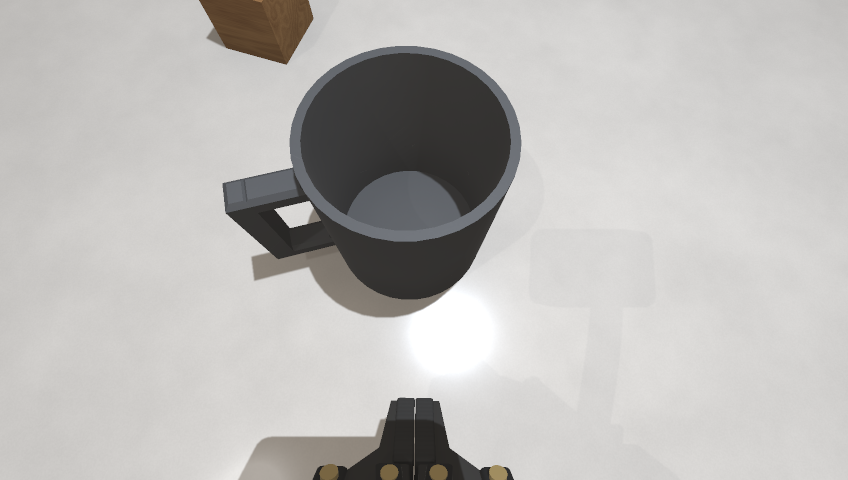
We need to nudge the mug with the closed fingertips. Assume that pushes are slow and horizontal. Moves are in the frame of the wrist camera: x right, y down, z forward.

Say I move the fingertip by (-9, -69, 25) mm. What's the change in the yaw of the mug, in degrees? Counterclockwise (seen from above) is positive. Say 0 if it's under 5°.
0

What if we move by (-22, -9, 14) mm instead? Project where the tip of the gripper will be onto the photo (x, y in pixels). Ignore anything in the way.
(355, 375)

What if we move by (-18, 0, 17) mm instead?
(368, 396)
